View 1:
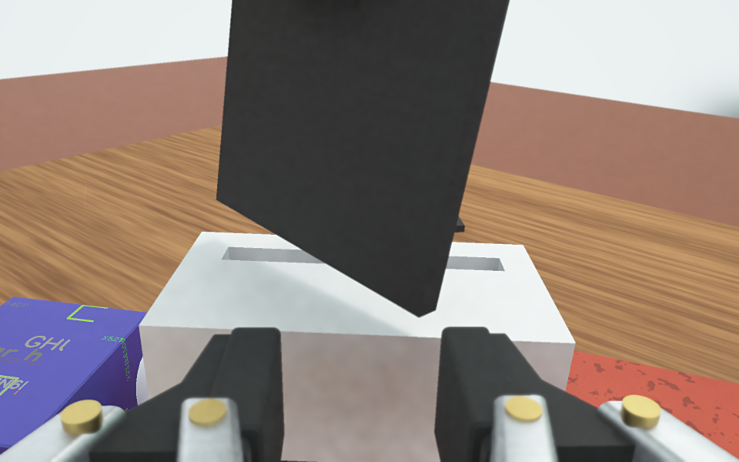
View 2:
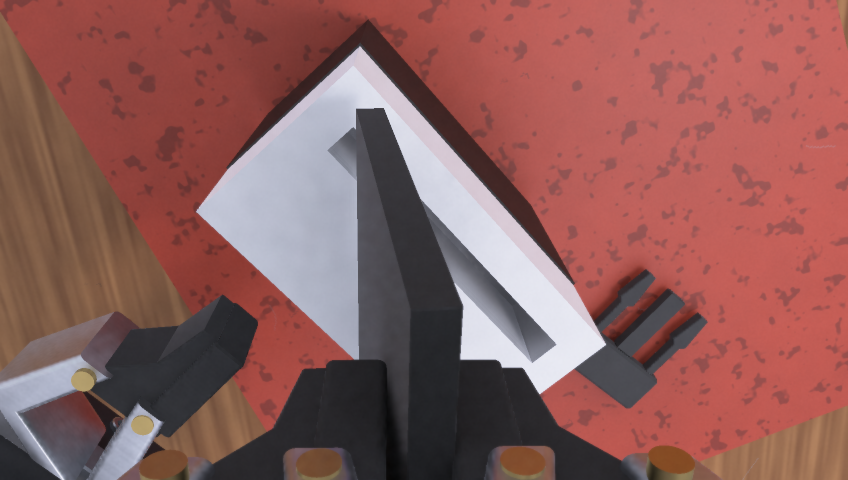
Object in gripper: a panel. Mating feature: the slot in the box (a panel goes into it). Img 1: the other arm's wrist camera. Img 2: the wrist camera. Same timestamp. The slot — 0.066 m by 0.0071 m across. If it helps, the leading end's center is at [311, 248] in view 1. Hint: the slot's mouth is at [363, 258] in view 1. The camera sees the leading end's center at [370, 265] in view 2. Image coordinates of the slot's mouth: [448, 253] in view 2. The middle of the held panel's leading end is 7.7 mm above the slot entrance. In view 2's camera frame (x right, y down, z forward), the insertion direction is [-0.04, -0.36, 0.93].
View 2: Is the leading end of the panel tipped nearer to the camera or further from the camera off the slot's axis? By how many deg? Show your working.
If it were straight, the panel would be seen about 23° from end-on
It's seen about 27° from end-on
Its rear end leans 27 - 23 = 4° further from the camera, so its leading end points nearer to the camera
Final answer: nearer, 4°
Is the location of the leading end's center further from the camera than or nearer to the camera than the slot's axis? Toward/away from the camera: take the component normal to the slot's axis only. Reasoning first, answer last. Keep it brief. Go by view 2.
View 2: leading end at [370, 265], slot at [448, 253]
View 1: leading end at [311, 248], slot at [363, 258]
Let g be the gap along the axis, d the offset away from view 2's camera, and s the offset to the right in view 2
s ≈ -16.2 mm
In view 2 it looks -0.6 mm out along the axis: 0.38 g + 0.92 d + 0.12 s = -0.6
In view 1 it looks 1.7 mm out along the axis: 0.9 g - 0.27 d + 0.35 s = 1.7
Solving: g = 7.7 mm, d = -1.7 mm
Final answer: nearer
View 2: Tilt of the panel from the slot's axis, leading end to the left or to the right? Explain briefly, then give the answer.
Leading end at [370, 265]
50 mm back along its center line: [402, 426]
If it were straight, that would be at [361, 407]
The difference has a component of 39.1 px to the right
At about 7.24 px/mm, that's 39.1 / 7.24 = 5.4 mm
Its rear end leans asin(5.4 / 50) = 6° that way, so its leading end points to the left
Final answer: left
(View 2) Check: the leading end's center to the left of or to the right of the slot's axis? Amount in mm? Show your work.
Leading end at [370, 265], slot at [448, 253]
Gap along the axis ≈ 7.7 mm
Pushed straight in, it lands at [371, 250]
Its miss has a component of 77.0 px to the left
Scale that way ≈ 4.76 px/mm
Offset = 77.0 / 4.76 = 16.2 mm
Final answer: left, 16.2 mm
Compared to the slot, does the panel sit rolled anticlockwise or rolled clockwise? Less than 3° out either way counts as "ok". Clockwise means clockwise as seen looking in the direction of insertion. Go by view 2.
clockwise
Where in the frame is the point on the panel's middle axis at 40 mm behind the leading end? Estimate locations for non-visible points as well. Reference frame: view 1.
[338, 57]
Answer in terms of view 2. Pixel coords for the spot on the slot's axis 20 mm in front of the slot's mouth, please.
[456, 293]
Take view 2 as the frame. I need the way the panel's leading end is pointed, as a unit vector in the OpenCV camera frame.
[-0.15, -0.42, 0.89]
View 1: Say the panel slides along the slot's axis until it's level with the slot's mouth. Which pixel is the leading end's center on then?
[311, 280]
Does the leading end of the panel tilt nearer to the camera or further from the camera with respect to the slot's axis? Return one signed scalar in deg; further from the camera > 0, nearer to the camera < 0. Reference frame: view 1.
-2
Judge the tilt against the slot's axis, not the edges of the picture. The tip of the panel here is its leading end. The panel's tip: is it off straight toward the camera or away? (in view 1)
Toward, by 2°.
